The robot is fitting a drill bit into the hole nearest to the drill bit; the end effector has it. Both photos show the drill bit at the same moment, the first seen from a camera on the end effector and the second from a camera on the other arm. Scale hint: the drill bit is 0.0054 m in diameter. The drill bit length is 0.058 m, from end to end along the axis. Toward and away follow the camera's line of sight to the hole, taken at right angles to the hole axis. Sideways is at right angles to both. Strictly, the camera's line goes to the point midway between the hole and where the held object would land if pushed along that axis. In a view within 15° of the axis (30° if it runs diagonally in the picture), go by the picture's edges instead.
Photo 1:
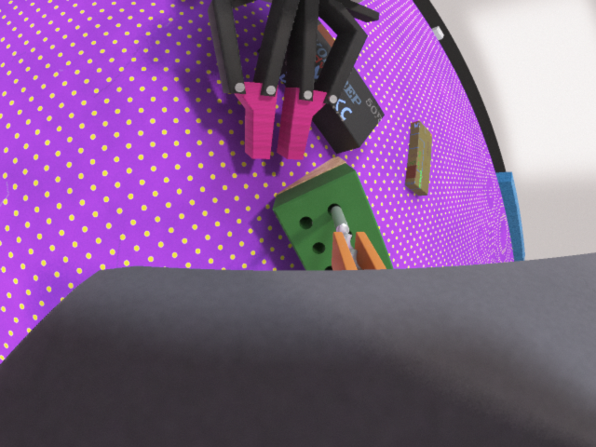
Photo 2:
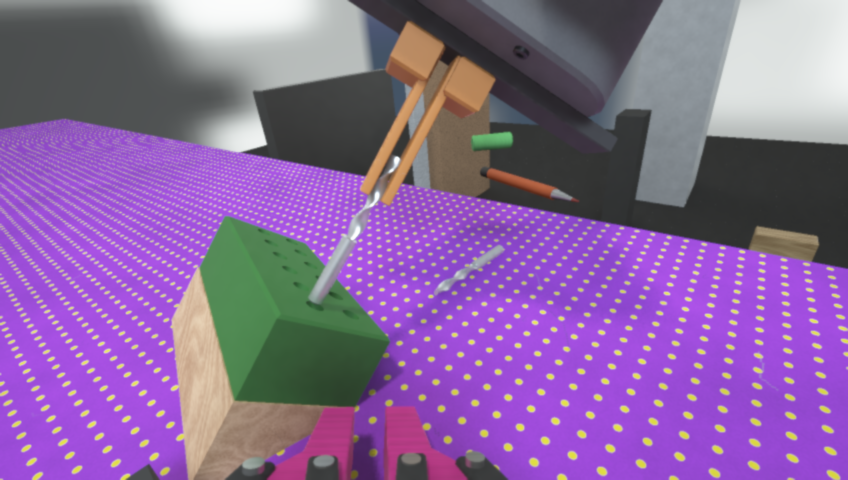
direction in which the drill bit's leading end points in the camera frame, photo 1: [0.04, -0.36, 0.93]
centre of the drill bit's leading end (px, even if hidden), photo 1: [336, 211]
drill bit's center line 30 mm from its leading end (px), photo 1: [344, 234]
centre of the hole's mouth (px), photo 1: [334, 210]
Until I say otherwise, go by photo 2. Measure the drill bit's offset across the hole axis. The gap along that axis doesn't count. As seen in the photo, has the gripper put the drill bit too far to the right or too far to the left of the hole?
It has put it too far to the left.
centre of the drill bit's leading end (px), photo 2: [314, 301]
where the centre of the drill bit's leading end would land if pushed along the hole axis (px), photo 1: [336, 210]
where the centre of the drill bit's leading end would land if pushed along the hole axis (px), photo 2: [312, 304]
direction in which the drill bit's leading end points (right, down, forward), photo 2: [-0.50, 0.86, 0.06]
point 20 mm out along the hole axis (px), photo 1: [340, 223]
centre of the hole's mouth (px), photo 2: [315, 305]
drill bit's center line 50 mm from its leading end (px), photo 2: [384, 178]
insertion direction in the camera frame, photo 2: [-0.47, 0.88, 0.07]
